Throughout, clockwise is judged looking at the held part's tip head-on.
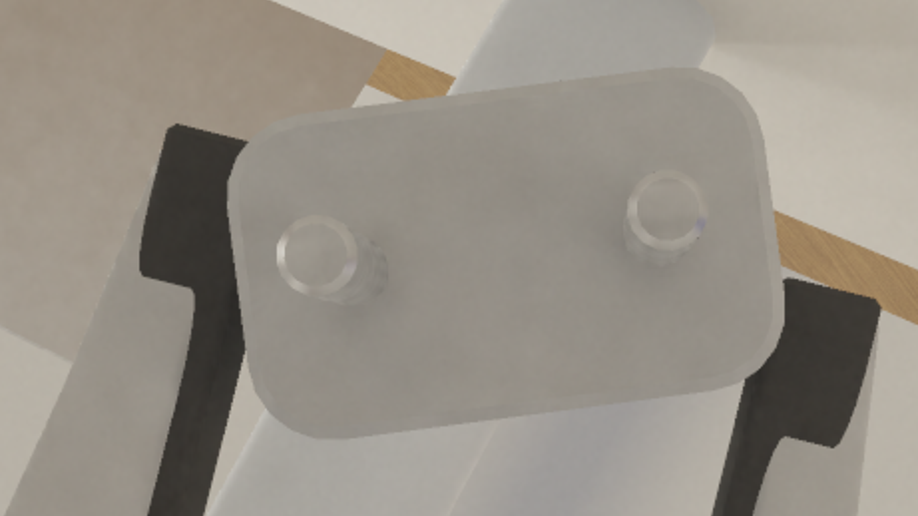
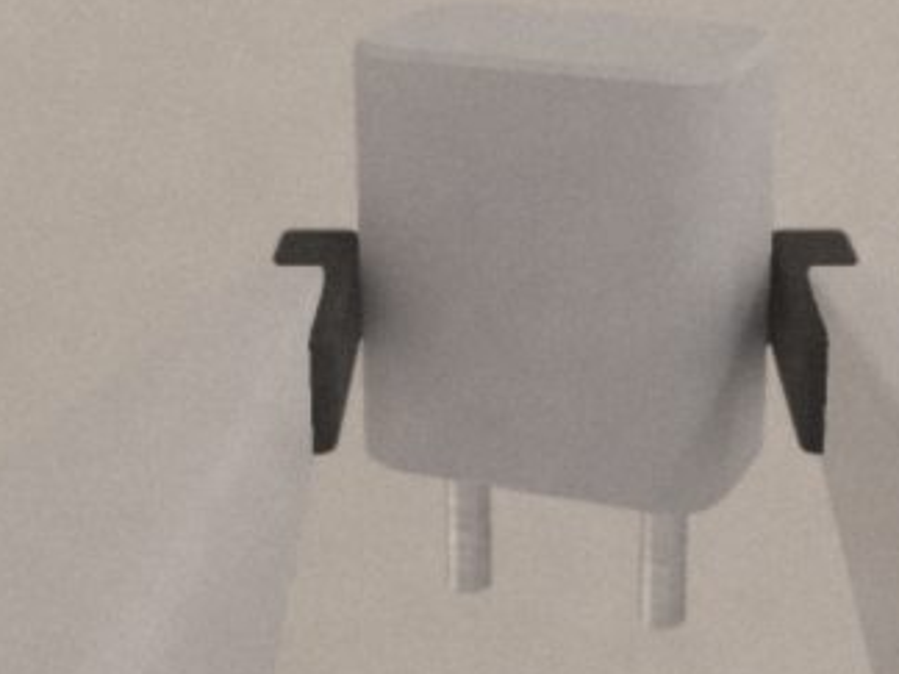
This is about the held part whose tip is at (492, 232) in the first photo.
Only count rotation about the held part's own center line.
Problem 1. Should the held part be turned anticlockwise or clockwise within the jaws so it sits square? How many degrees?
Clockwise, 21.5 deg
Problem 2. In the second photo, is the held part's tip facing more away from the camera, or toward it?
Away
